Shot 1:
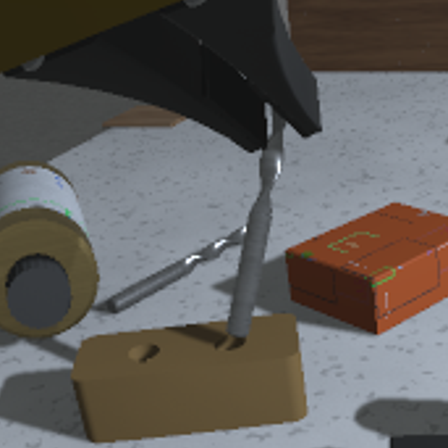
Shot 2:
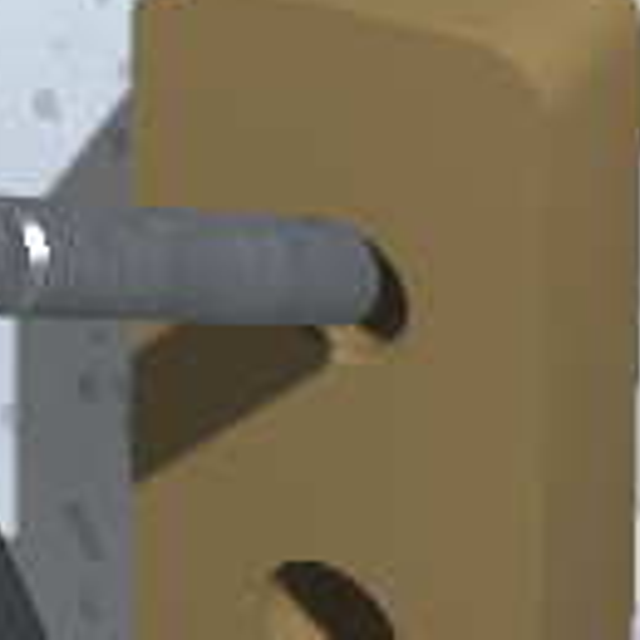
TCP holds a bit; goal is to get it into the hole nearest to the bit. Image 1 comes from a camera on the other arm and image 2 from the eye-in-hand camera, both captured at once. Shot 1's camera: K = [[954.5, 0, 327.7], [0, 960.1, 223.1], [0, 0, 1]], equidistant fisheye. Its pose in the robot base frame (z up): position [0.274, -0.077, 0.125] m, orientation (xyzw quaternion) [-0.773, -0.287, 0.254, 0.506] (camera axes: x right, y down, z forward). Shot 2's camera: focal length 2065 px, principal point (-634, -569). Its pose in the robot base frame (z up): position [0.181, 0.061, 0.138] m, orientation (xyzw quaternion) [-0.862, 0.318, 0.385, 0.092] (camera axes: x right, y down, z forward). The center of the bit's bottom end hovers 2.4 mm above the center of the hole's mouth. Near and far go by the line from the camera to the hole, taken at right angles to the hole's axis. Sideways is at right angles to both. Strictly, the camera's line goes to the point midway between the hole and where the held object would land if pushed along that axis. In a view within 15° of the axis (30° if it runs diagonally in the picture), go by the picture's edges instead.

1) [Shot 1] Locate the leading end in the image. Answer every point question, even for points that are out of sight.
(236, 334)
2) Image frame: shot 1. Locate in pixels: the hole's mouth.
(228, 342)
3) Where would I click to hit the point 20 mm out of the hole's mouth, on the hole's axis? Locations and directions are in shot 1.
(216, 267)
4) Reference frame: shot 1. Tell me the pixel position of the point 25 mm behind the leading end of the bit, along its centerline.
(256, 234)
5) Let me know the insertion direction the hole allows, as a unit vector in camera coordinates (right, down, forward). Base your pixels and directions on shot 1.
[0.10, 0.93, 0.36]
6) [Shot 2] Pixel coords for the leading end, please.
(336, 272)
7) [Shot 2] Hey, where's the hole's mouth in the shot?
(332, 290)
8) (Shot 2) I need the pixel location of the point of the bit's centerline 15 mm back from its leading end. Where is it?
(178, 264)
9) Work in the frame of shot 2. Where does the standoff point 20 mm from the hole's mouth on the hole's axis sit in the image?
(178, 433)
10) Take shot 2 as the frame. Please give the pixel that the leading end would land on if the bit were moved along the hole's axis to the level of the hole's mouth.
(353, 257)
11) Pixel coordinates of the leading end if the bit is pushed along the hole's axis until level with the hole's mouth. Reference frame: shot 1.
(238, 343)
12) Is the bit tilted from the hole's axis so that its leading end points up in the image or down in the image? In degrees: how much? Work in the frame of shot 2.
20° down
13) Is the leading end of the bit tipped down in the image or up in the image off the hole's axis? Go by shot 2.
Down
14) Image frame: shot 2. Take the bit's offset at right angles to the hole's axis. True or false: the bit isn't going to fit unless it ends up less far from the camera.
False
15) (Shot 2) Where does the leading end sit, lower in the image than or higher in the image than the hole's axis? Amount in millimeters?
0.5 mm higher
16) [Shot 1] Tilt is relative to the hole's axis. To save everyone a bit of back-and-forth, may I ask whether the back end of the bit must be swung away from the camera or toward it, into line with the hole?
Toward
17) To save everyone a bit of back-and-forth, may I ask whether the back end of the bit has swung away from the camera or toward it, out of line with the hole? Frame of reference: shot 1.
Away
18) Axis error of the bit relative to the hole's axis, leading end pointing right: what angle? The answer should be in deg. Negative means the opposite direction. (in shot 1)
-20
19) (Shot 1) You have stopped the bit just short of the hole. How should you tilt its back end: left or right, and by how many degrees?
Left, 20°
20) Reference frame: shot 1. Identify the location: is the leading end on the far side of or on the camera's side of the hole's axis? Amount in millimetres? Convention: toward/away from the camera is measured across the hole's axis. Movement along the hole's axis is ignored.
1.3 mm to the camera's side
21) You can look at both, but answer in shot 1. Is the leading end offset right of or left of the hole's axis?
Right
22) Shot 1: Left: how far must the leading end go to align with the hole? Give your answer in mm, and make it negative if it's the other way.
2.3
